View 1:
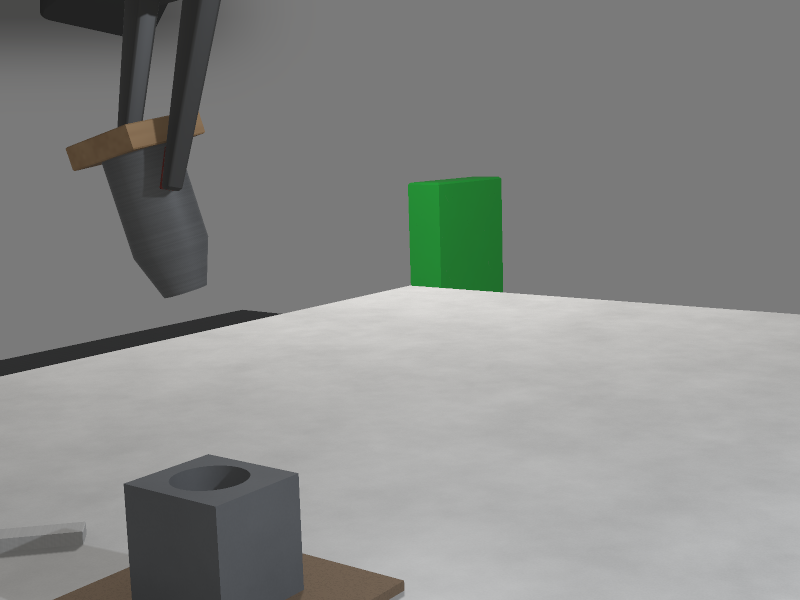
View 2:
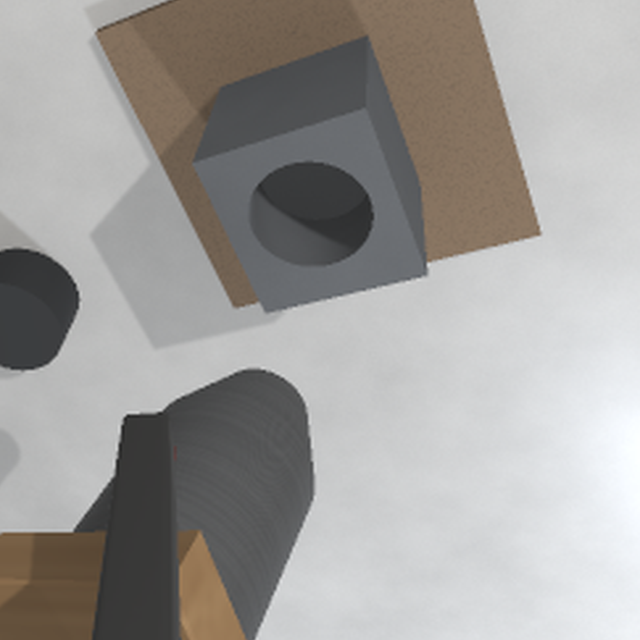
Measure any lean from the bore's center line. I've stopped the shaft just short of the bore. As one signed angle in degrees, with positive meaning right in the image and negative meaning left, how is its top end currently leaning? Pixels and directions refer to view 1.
-14.4°
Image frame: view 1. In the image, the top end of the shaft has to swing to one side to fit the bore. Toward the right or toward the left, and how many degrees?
Toward the right, 14.4°
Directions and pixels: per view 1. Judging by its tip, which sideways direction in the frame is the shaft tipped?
Right
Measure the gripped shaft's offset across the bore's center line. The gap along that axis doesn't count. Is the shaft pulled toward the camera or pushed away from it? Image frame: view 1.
pushed
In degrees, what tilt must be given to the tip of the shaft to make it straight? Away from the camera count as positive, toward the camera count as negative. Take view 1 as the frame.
+3.5°
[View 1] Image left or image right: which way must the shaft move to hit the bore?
Image right
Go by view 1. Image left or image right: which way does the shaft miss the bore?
Image left
